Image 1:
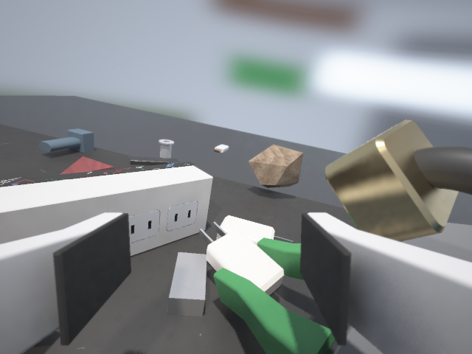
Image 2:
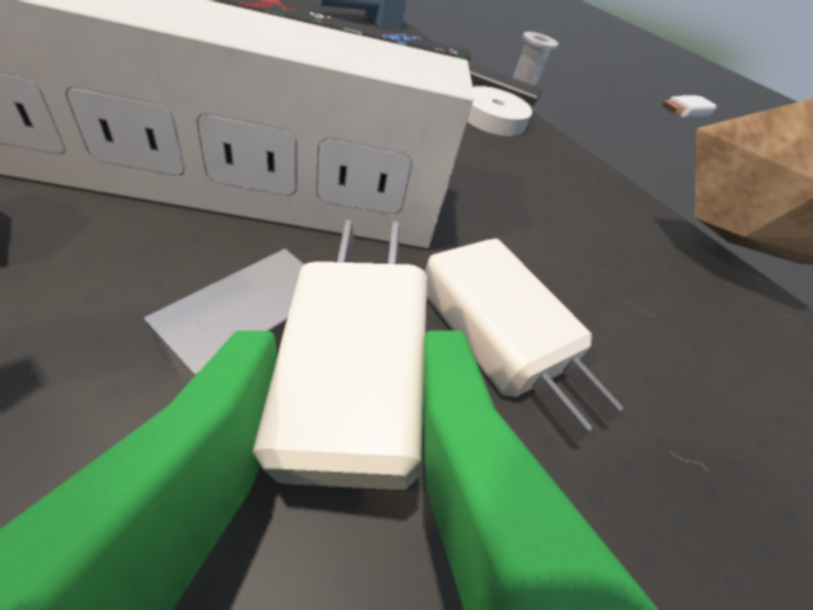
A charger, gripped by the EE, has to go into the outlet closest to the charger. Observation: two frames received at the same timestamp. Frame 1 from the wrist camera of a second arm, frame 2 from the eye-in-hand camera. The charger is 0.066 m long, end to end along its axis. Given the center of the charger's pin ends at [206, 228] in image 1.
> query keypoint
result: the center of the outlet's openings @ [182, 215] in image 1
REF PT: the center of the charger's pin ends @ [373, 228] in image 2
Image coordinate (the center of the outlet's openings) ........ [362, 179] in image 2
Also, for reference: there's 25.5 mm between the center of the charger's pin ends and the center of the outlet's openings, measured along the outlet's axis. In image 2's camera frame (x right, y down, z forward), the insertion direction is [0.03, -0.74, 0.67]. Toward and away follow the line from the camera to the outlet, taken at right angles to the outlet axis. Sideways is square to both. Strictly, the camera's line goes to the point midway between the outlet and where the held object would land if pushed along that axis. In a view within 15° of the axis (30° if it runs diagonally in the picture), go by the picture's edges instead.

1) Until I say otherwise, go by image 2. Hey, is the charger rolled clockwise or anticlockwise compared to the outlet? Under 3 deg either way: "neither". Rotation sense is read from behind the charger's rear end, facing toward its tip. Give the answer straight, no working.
anticlockwise

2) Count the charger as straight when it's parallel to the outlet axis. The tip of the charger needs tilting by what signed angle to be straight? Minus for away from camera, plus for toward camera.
-7°

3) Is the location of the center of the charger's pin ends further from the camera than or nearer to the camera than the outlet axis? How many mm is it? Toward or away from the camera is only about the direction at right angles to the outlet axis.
nearer, 1.3 mm

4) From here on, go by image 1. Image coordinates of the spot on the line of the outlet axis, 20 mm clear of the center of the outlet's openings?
[196, 227]

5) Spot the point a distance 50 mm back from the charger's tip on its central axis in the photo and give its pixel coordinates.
[251, 273]

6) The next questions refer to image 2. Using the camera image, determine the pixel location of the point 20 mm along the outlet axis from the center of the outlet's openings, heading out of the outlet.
[355, 216]

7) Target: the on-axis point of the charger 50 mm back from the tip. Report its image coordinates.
[349, 398]

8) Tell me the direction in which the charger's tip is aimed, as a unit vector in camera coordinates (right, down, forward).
[0.05, -0.81, 0.59]

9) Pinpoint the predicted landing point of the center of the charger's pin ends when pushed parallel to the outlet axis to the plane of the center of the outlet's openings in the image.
[379, 179]

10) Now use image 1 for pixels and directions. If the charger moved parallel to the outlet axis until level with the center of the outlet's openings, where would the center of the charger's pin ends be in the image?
[188, 212]

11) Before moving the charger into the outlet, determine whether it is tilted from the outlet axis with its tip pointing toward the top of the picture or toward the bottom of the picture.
up

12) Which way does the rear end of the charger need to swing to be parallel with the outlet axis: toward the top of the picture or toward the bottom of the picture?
up
